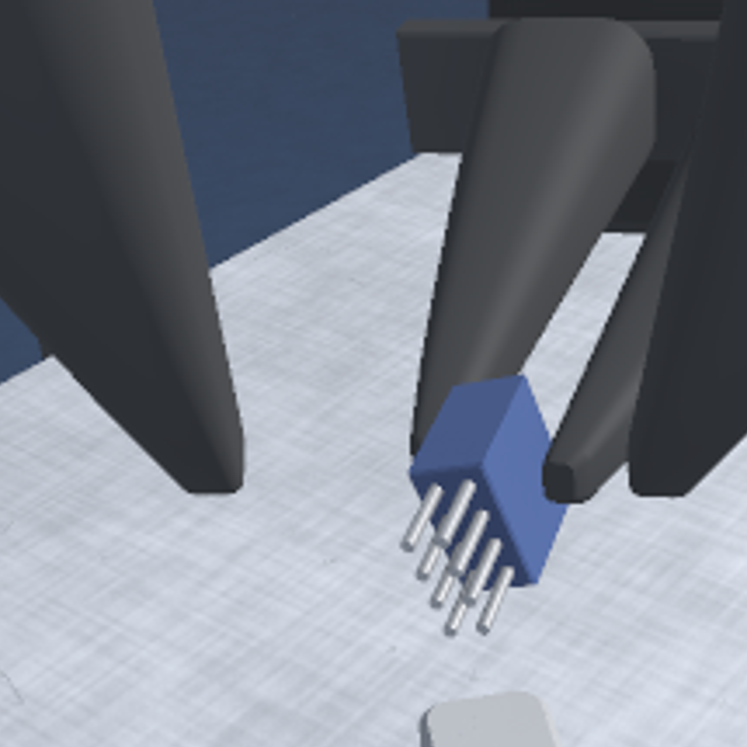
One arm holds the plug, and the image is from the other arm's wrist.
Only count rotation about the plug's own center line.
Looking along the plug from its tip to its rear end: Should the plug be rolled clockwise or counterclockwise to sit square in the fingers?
clockwise
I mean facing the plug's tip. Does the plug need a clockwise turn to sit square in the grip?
yes
